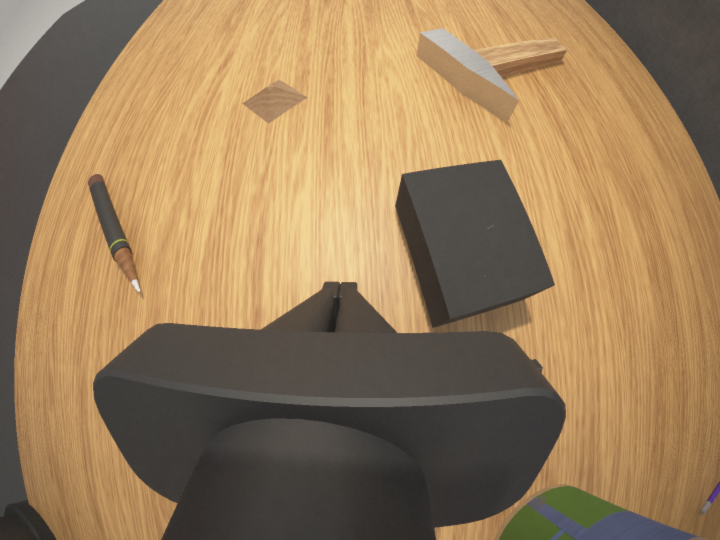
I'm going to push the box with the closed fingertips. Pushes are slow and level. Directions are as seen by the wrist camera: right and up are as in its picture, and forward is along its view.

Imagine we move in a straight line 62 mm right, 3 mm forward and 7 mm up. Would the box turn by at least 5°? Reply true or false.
true

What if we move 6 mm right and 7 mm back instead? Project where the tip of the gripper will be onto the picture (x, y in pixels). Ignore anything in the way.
(351, 298)

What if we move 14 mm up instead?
(340, 271)
